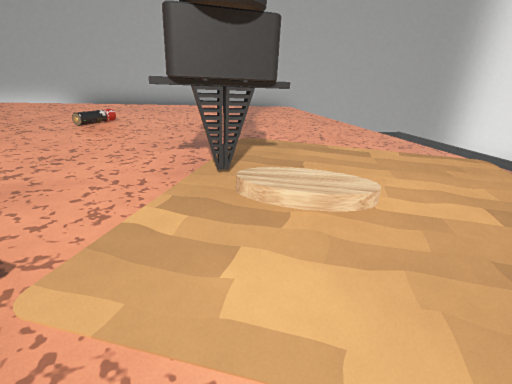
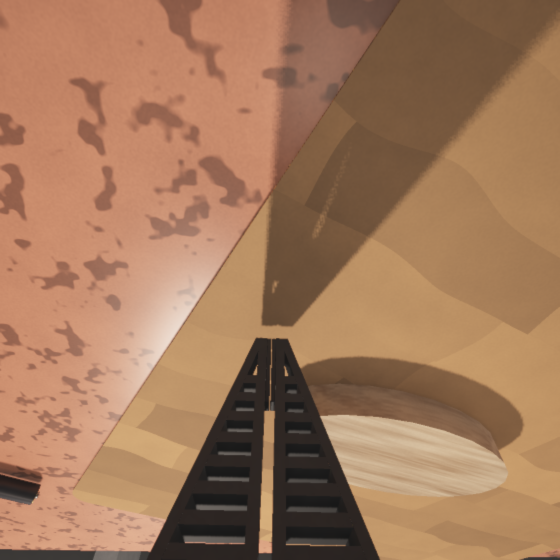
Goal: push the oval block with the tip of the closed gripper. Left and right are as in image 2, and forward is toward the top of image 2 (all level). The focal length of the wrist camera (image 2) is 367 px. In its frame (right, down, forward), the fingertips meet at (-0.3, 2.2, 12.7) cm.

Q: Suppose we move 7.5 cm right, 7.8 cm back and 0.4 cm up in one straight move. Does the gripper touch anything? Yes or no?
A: Yes

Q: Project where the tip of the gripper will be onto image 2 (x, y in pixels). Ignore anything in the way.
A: (433, 462)

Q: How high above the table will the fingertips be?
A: 0.9 cm
